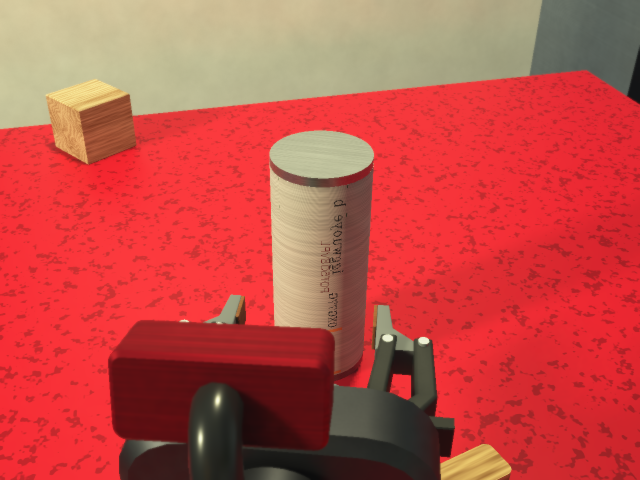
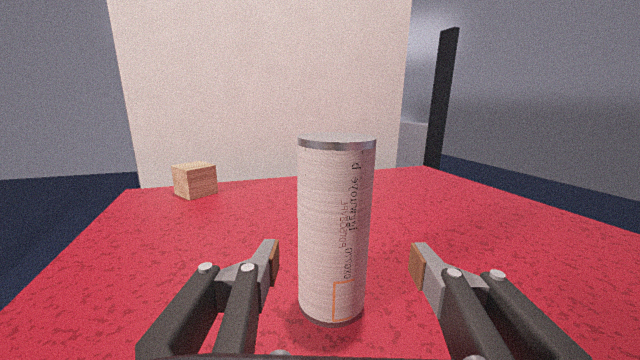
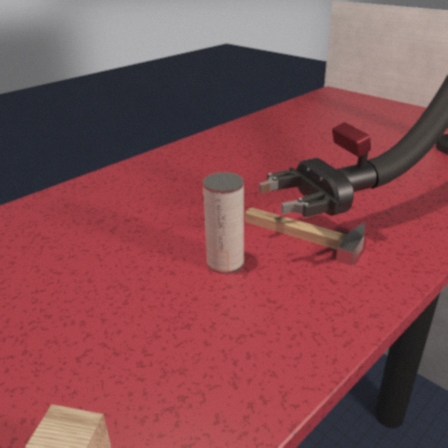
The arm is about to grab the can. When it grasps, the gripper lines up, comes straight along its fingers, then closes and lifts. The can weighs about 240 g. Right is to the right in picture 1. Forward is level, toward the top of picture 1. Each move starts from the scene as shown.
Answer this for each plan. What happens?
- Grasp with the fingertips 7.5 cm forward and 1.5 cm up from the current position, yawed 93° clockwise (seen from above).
It's held firmly, and lifts cleanly.
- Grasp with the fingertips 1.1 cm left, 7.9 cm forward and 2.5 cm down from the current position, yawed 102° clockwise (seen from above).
It slips out as the fingers close.
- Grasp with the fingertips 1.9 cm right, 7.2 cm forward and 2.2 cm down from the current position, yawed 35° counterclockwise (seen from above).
A finger hits the can on the way in.
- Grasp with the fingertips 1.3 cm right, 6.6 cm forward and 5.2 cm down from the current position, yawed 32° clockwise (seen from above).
The body of the gripper hits the hammer on the way in.
